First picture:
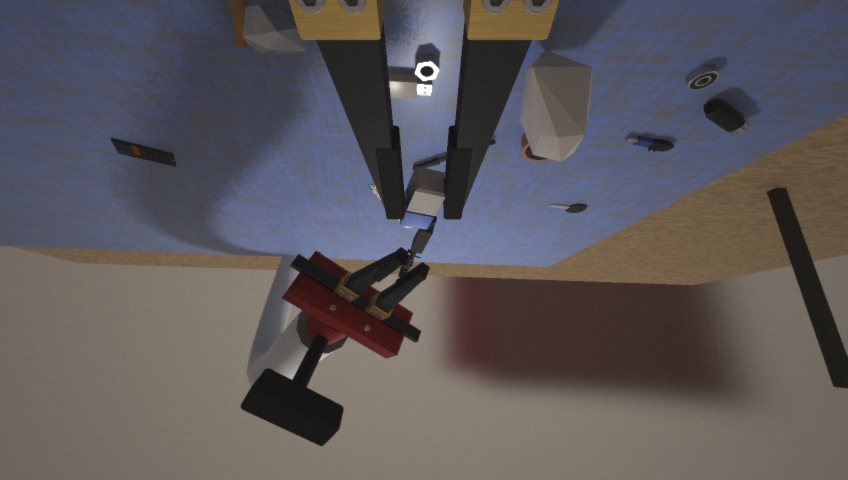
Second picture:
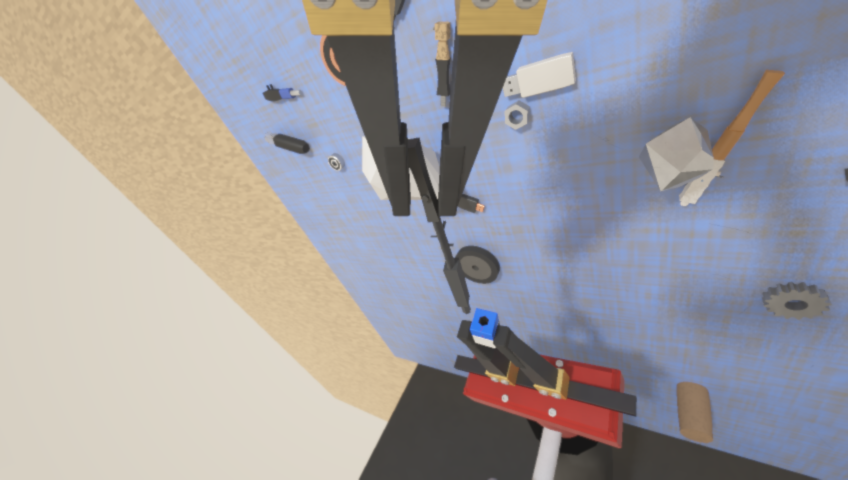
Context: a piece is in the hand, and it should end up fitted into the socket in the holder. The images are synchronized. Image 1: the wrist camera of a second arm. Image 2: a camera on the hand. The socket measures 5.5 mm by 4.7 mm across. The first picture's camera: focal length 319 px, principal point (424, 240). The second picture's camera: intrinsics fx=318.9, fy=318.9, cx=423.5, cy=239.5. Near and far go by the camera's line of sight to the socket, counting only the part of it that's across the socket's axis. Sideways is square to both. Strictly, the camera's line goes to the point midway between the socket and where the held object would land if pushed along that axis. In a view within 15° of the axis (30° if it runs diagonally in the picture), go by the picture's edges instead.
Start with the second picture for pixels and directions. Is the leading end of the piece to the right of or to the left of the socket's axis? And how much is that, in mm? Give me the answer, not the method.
left, 6.6 mm

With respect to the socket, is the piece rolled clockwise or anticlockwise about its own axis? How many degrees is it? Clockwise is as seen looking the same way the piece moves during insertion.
Hard to tell from this view: probably between 5 deg clockwise and 22 deg anticlockwise. I'd look again from closer, or from another side.

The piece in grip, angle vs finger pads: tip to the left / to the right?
right

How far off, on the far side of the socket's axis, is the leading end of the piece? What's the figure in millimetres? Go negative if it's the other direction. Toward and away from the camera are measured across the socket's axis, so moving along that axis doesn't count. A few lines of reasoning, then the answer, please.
The second picture: tip at (467, 311), socket at (483, 320)
The first picture: tip at (432, 218), socket at (413, 215)
Let g be the gap along the axis, d the offset away from the second picture's camera, and s the offset to the right in the second picture
s ≈ -6.6 mm
In the second picture it looks 7.3 mm out along the axis: 0.36 g + 0.93 d + 0.05 s = 7.3
In the first picture it looks -2.8 mm out along the axis: 0.63 g - 0.75 d - 0.19 s = -2.8
Solving: g = 2.3 mm, d = 7.3 mm
Final answer: +7.3

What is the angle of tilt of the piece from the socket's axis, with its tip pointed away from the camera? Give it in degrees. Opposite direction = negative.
-13

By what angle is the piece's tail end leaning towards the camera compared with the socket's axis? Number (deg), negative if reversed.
-13

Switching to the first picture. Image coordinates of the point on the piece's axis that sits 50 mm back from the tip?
(413, 252)

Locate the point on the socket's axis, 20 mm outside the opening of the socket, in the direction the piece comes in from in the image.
(402, 239)

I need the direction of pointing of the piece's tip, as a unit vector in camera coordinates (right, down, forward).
[0.20, -0.34, -0.92]

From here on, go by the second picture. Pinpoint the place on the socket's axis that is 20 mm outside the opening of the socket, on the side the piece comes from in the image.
(478, 305)

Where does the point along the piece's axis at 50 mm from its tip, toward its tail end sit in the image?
(445, 245)

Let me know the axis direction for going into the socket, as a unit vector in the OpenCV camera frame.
[0.26, 0.56, 0.79]

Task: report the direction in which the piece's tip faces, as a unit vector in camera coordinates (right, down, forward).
[0.28, 0.72, 0.63]

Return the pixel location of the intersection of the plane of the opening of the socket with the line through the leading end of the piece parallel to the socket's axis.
(467, 312)

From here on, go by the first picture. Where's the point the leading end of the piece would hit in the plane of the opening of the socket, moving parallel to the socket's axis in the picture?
(434, 215)
